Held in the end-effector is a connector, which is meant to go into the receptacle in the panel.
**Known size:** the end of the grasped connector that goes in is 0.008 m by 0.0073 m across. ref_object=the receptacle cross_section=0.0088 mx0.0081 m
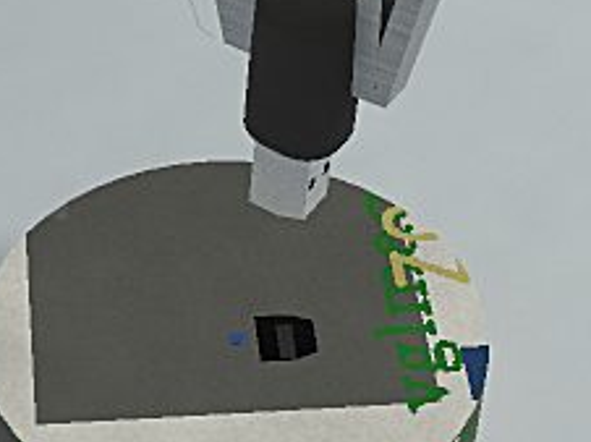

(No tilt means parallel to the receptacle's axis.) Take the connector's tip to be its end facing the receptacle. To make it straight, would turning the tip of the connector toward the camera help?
Yes
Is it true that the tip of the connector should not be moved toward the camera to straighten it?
No
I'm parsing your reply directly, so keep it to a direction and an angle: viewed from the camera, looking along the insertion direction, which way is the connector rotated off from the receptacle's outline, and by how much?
clockwise 38°
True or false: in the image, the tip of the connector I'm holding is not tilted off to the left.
False
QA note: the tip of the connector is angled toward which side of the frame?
Left
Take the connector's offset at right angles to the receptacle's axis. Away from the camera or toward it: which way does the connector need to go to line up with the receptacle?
away
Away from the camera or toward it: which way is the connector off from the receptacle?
toward
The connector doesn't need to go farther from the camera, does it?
Yes, it does.
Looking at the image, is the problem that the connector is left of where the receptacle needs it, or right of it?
It's left of it.
